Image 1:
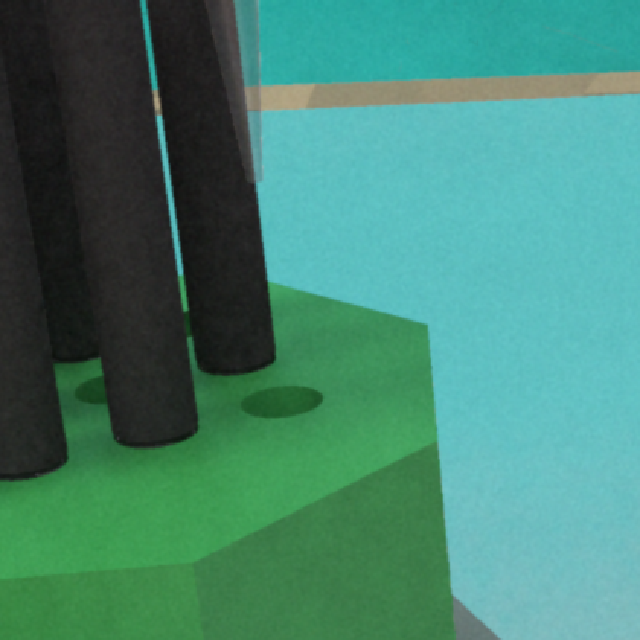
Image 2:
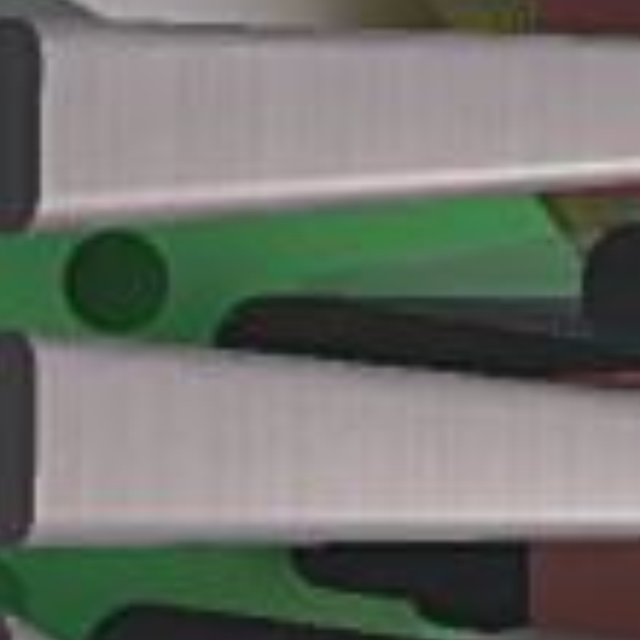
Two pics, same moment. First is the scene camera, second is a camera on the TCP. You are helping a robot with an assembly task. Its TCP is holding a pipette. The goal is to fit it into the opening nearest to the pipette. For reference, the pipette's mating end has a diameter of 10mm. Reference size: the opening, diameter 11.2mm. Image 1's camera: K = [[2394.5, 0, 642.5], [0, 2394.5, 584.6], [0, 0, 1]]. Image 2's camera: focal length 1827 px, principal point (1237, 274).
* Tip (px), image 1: (255, 180)
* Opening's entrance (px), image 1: (282, 401)
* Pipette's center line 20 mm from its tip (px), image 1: (235, 27)
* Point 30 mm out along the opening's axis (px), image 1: (256, 188)
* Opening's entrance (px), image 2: (117, 281)
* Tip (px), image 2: (307, 284)
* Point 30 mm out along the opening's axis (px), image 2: (302, 282)
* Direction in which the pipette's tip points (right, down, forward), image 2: [-0.89, 0.00, 0.45]
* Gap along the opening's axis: 30.9 mm
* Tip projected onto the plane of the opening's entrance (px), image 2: (115, 283)
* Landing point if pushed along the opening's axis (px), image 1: (281, 401)
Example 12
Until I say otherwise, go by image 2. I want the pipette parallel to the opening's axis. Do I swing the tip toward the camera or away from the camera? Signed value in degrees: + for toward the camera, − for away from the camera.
-0.5
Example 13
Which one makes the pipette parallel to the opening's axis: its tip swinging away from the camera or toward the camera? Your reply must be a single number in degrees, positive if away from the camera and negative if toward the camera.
0.5
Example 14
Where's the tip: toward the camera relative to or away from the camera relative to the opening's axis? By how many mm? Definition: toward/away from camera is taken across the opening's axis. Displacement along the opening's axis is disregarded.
Toward, 0.1 mm
